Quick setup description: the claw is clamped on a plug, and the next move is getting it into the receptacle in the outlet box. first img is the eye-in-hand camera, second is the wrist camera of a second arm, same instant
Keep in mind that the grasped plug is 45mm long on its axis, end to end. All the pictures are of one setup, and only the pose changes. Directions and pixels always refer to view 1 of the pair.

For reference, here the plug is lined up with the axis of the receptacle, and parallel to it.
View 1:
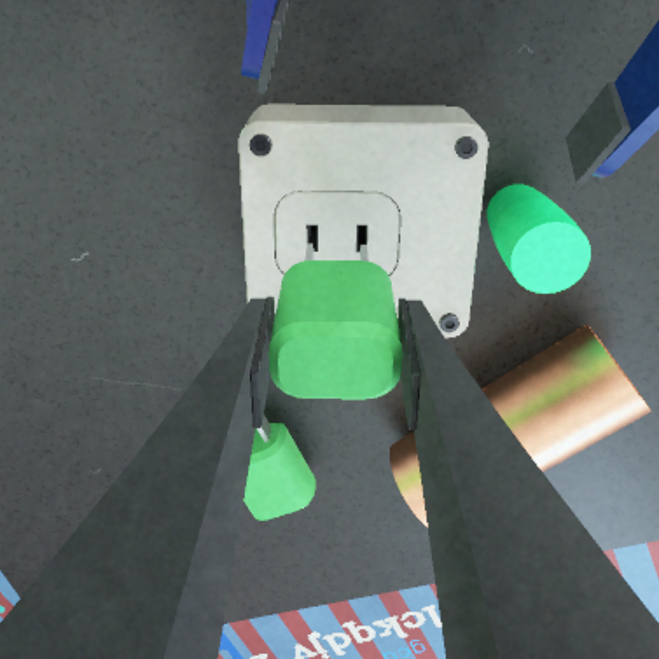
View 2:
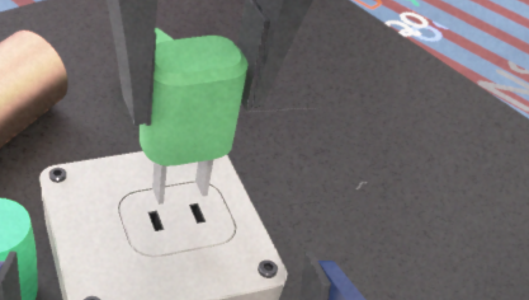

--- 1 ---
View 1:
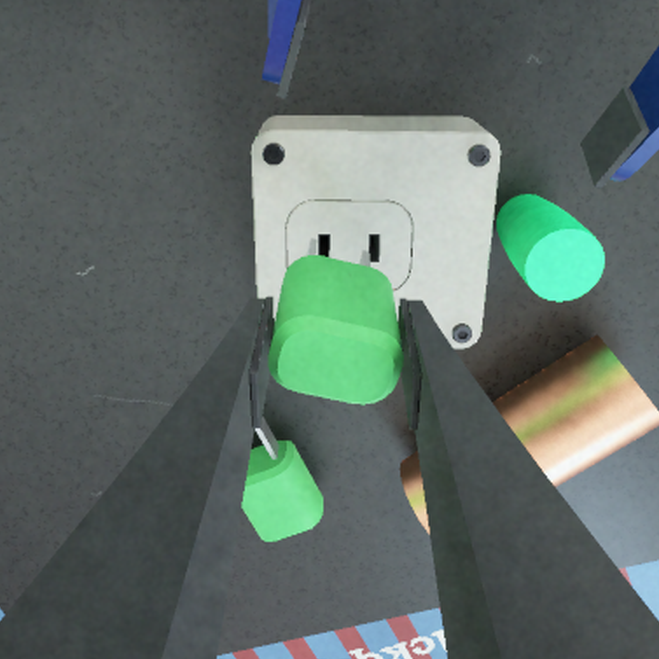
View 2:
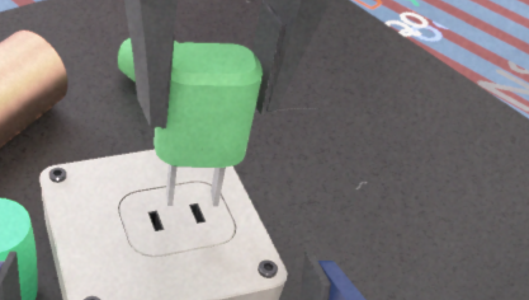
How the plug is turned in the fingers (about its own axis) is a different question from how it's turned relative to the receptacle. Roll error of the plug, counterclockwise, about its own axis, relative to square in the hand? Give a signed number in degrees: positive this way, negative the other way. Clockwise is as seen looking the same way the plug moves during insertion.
-14
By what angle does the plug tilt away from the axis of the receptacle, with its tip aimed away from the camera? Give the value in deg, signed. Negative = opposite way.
-2
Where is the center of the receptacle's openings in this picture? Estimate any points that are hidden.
(349, 248)
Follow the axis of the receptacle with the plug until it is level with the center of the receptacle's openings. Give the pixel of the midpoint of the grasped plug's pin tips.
(336, 242)

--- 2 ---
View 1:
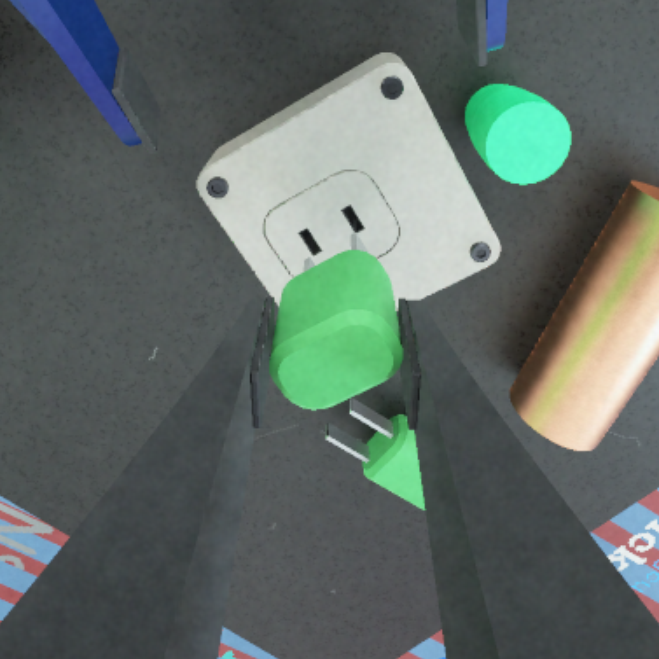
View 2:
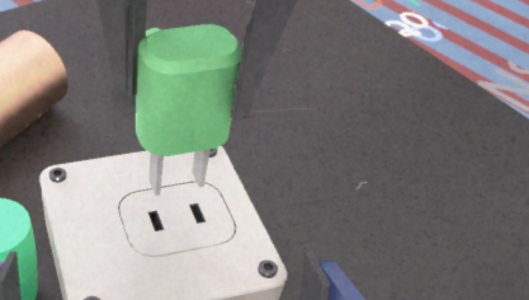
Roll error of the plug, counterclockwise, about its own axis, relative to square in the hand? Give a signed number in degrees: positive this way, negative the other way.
31
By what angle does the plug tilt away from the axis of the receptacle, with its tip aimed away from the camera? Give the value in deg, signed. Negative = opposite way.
0
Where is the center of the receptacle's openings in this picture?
(331, 230)
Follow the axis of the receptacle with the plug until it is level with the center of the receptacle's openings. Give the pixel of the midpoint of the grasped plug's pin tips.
(337, 235)

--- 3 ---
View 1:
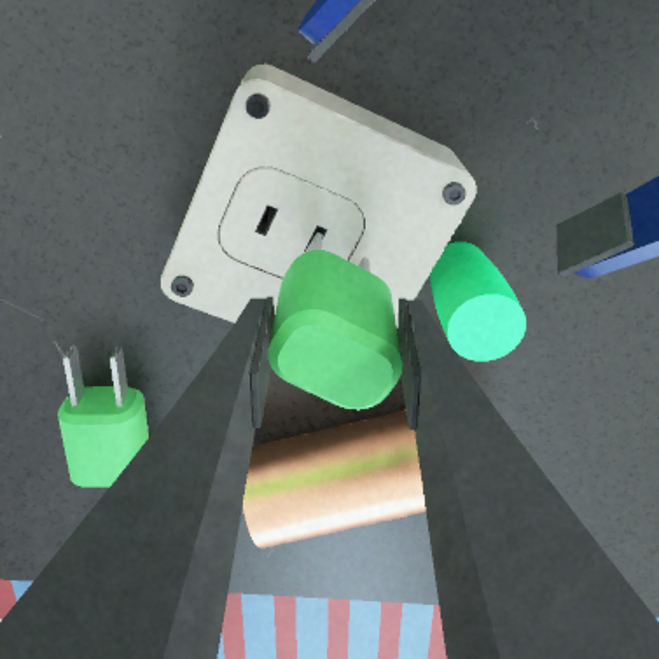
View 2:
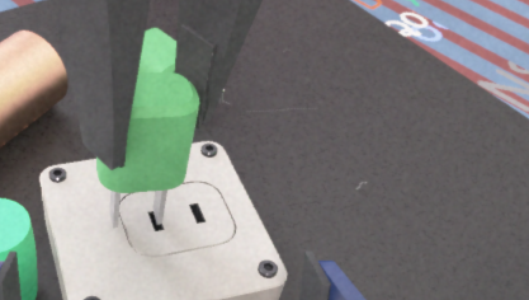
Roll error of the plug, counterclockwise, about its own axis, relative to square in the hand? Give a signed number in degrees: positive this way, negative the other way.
-29
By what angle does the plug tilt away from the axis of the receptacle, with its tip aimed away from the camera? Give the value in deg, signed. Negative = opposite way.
1
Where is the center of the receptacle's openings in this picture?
(291, 230)
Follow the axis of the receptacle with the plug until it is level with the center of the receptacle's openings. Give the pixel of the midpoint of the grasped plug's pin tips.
(336, 252)

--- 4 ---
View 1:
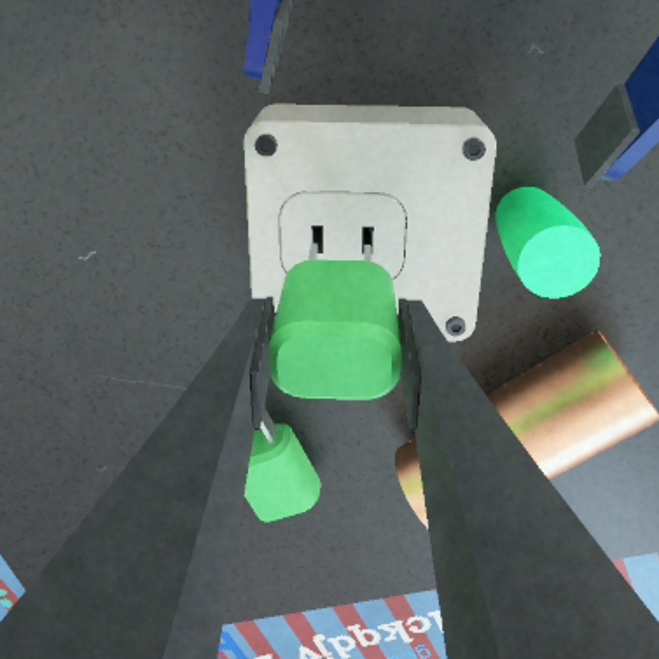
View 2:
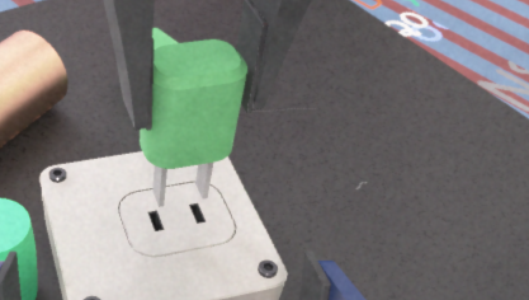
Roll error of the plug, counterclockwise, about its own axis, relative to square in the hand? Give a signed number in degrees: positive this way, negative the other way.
0
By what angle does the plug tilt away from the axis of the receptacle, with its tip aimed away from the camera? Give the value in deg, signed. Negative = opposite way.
0
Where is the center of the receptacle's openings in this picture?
(342, 239)
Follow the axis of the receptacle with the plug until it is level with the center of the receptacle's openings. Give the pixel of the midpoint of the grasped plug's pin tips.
(341, 240)

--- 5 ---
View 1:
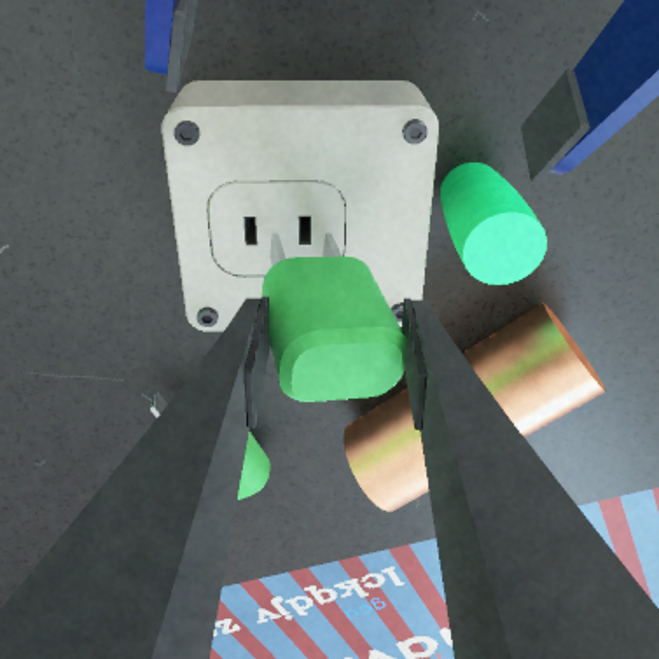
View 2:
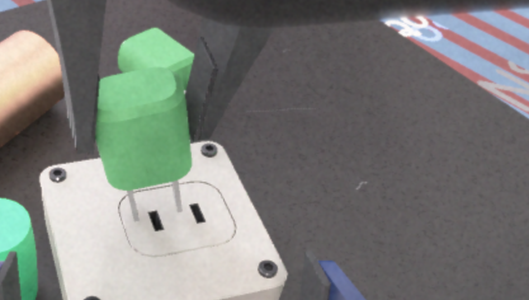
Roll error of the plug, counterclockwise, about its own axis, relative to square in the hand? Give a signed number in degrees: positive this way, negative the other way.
-7
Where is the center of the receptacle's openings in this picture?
(277, 230)
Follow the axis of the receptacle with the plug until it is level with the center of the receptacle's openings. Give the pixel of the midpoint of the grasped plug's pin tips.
(300, 241)
